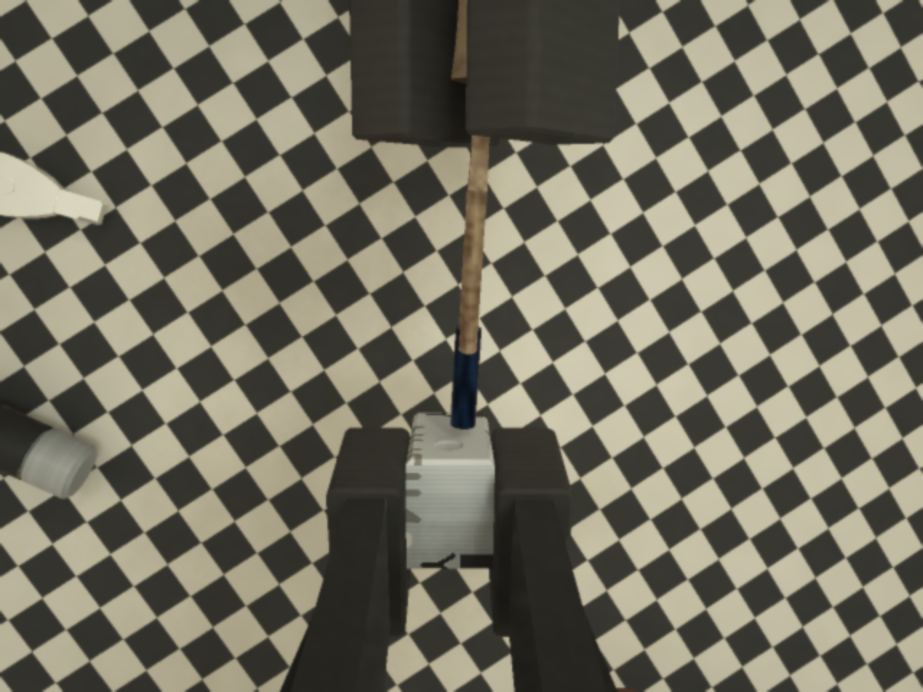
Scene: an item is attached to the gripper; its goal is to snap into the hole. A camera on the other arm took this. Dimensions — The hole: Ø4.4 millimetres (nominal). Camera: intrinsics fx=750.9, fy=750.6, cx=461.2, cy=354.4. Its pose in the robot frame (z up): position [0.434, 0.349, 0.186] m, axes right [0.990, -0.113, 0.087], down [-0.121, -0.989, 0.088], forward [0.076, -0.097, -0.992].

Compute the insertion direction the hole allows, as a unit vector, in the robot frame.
[-0.11, -0.99, -0.13]

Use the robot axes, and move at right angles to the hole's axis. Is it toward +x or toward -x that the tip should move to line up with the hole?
-x

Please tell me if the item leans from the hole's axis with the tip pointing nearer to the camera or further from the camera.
further

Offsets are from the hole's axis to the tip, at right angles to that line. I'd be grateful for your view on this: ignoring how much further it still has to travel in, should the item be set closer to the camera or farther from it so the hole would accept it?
closer

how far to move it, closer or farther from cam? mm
closer, 5 mm

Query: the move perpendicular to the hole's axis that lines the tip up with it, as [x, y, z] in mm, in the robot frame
[-2.5, -0.3, 4.4]

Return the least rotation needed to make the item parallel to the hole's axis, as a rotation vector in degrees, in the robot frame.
[-2, 0, 3]

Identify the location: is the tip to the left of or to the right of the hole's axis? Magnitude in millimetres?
right, 2 mm

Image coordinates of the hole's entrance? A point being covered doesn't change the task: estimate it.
(448, 445)

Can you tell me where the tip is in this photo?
(462, 425)

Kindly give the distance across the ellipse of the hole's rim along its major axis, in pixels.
30 px

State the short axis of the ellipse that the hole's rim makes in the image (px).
10 px

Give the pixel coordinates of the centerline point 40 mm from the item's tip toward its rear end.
(479, 149)

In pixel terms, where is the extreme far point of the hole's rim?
(448, 440)

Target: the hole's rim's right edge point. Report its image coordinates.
(464, 445)

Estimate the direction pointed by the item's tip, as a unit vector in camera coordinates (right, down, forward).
[-0.06, 0.97, 0.24]

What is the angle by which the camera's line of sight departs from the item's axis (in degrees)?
71°

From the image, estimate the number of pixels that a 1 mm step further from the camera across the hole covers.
2.3

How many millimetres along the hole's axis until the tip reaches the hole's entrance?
2 mm

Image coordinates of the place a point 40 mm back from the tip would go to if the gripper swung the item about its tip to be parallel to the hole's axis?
(465, 149)

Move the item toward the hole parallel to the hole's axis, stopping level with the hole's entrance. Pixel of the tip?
(462, 435)
